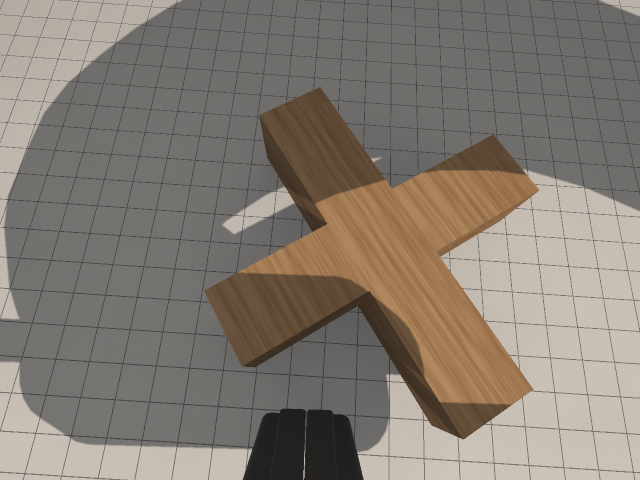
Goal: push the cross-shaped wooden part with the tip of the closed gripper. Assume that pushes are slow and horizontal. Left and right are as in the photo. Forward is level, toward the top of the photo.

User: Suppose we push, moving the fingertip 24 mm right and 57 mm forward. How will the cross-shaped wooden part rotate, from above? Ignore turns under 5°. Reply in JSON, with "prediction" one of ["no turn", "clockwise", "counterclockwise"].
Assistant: {"prediction": "no turn"}

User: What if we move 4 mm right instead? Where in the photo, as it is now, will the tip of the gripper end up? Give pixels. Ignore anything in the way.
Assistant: (322, 441)
